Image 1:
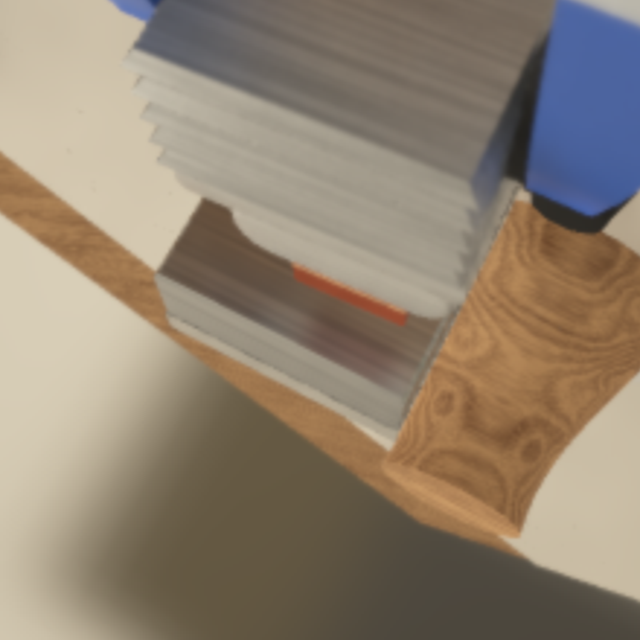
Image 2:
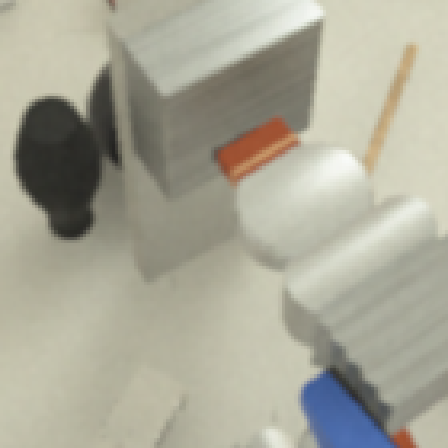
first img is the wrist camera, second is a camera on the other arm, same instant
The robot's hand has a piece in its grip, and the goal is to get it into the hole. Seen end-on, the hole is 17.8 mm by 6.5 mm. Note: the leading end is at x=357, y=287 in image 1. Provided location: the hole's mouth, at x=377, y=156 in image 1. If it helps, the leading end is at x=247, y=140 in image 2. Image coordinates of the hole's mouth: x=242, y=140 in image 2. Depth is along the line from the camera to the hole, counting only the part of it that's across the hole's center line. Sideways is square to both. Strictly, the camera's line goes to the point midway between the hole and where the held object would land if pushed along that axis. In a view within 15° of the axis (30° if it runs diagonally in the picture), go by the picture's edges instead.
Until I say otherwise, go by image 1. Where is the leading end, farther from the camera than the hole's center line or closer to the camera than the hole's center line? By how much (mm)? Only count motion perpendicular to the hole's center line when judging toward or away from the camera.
closer, 28.0 mm
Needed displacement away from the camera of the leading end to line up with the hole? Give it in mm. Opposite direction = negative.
28.0
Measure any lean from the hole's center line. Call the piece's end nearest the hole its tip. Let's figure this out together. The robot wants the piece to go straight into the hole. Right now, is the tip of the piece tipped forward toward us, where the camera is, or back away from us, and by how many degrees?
Forward toward us, 2 degrees.
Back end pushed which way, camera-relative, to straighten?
Toward the camera.
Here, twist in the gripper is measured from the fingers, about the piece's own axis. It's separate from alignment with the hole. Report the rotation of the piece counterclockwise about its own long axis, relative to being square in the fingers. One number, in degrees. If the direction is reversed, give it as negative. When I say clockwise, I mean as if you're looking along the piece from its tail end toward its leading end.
2
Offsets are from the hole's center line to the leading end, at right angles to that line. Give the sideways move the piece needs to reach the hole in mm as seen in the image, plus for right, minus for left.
+1.2 mm
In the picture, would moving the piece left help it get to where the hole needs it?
No
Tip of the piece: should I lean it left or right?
Left.
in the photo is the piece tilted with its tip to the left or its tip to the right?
right
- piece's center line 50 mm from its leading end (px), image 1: x=353, y=113
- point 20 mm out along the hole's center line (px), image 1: x=383, y=98
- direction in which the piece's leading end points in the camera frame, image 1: [0.04, 0.42, 0.91]
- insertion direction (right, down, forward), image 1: [0.00, 0.39, 0.92]
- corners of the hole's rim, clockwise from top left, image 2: x=213, y=149, x=272, y=118, x=271, y=132, x=213, y=163
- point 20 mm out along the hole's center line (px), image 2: x=287, y=198
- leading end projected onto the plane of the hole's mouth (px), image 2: x=212, y=94
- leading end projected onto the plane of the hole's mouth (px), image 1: x=354, y=318
